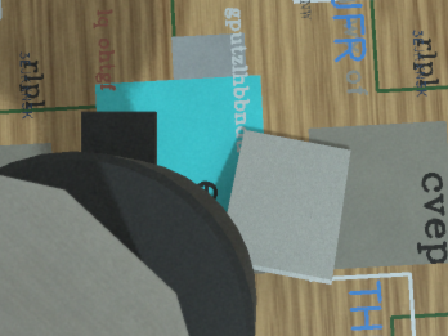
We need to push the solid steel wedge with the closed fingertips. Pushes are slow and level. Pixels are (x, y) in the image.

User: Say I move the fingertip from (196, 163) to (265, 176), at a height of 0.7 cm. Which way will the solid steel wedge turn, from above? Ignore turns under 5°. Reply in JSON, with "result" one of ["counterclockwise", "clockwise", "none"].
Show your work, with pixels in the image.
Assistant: In the image, it goes mostly right.
The center of mass is at (282, 221).
The push's line passes above the center of mass.
Pushing right, above the center of mass, turns it clockwise.
Answer: {"result": "clockwise"}
